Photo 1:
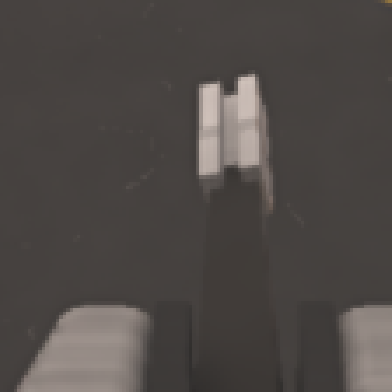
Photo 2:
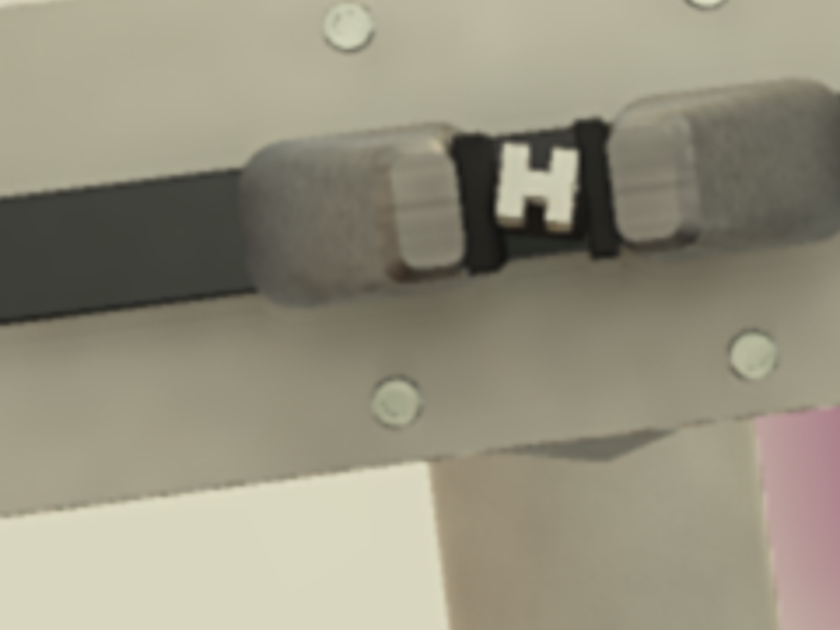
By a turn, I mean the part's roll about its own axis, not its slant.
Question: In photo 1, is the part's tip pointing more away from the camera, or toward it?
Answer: away
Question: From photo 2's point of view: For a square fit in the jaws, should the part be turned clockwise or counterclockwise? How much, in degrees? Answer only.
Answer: counterclockwise, 13°
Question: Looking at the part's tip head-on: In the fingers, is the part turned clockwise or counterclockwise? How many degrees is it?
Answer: clockwise, 13°
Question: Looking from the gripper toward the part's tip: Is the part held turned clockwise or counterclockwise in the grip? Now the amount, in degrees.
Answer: counterclockwise, 13°
